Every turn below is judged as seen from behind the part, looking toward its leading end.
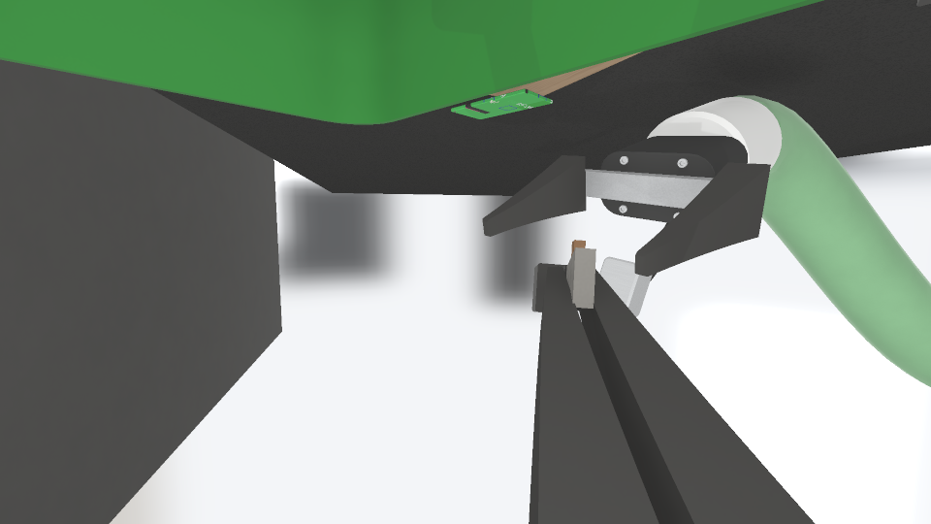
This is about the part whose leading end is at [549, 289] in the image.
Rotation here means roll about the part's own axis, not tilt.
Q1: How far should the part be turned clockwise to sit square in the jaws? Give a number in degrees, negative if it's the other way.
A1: -4

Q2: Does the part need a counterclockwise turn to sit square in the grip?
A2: yes
